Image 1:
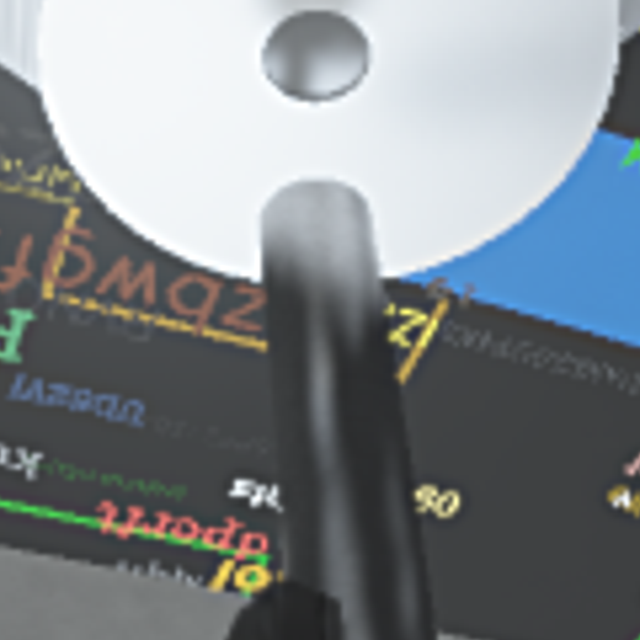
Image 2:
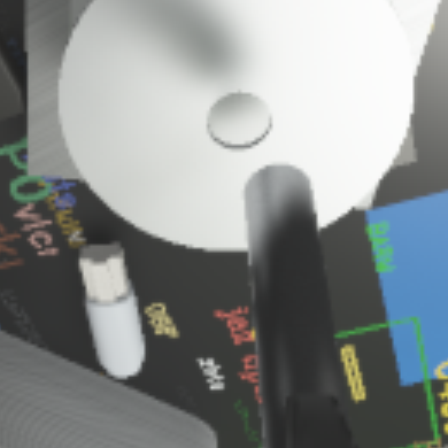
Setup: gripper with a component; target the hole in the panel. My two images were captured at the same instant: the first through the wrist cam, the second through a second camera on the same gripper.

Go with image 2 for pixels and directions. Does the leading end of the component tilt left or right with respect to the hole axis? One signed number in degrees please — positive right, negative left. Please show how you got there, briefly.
Leading end at (277, 192)
30 mm back along its center line: (290, 302)
If it were straight, that would be at (290, 302)
The difference has a component of 0.0 px left
At about 5.98 px/mm, that's 0.0 / 5.98 = 0.0 mm
Its back end leans asin(0.0 / 30) = 0° that way
So: 0
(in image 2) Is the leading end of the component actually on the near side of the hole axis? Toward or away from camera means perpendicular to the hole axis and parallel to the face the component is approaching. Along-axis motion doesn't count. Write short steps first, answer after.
Image 2: leading end at (277, 192), hole at (239, 121)
Image 1: leading end at (315, 224), hole at (316, 57)
Let g be the gap along the axis, d the offset away from image 2's camera, and s the offset to the right in image 2
s ≈ 6.2 mm
In image 2 it looks 13.4 mm out along the axis: 0.54 g + 0.84 d - 0.02 s = 13.4
In image 1 it looks 18.8 mm out along the axis: 0.52 g - 0.52 d + 0.68 s = 18.8
Solving: g = 26.9 mm, d = -1.2 mm
So: Yes
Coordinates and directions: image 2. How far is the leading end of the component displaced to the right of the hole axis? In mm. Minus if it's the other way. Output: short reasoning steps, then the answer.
Leading end at (277, 192), hole at (239, 121)
Gap along the axis ≈ 27.0 mm
Pushed straight in, it lands at (268, 112)
Its miss has a component of 29.8 px right
Scale that way ≈ 4.82 px/mm
Offset = 29.8 / 4.82 = 6.2 mm
So: 6.2
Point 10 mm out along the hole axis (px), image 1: (322, 99)
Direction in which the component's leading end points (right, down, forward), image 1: [-0.02, -0.77, 0.64]
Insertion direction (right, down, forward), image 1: [-0.02, -0.77, 0.64]
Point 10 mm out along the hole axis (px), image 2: (241, 149)
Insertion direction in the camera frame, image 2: [-0.02, -0.77, 0.64]
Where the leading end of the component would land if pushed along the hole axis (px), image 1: (300, 97)
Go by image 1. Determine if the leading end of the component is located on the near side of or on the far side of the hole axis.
Far side
